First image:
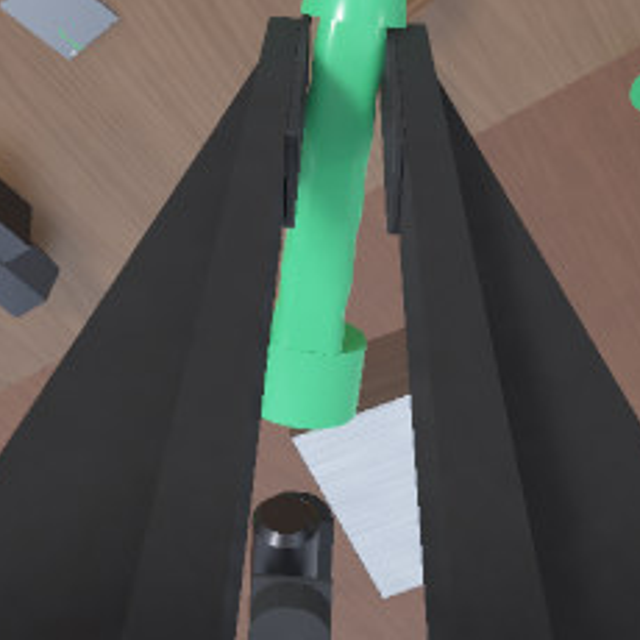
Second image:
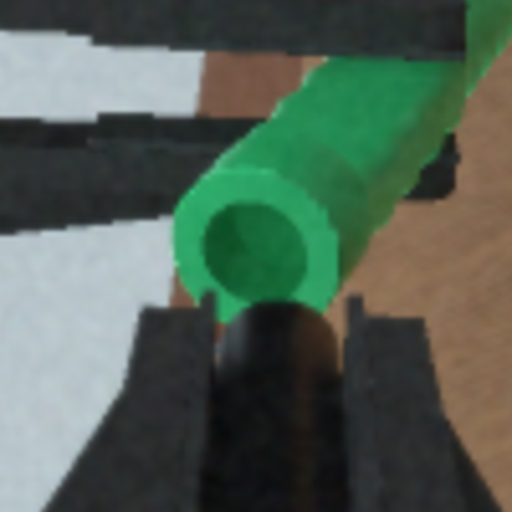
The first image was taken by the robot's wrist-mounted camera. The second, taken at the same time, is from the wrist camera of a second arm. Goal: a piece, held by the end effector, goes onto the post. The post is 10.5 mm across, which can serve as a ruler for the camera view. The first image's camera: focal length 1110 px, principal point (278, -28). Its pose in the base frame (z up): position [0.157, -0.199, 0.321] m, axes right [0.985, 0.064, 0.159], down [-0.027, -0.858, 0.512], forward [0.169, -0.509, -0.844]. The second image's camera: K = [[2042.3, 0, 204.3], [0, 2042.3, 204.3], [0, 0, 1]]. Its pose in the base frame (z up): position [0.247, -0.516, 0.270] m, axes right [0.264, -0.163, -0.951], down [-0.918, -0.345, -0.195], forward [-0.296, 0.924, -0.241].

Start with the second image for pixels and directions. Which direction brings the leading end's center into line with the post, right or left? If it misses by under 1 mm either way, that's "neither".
Right

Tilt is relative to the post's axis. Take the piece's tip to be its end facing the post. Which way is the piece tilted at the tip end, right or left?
Left

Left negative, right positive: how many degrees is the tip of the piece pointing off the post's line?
-18°

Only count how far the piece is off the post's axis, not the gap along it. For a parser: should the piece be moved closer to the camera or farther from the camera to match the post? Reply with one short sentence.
It should be moved farther from the camera.

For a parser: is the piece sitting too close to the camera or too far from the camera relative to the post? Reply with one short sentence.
It is too close to the camera.
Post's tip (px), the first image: (285, 514)
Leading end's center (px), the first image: (296, 402)
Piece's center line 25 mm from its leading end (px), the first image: (321, 234)
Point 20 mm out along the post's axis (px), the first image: (290, 408)
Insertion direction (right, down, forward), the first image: [-0.03, 0.95, 0.32]
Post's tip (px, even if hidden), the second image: (278, 350)
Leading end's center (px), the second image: (254, 253)
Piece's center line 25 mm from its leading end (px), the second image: (329, 164)
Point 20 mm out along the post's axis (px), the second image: (279, 274)
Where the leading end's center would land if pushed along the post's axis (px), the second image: (250, 339)
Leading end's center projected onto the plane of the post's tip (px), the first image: (291, 527)

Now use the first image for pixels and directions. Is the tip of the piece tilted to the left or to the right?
The tip is tilted to the left.

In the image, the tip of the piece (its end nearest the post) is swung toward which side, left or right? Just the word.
left
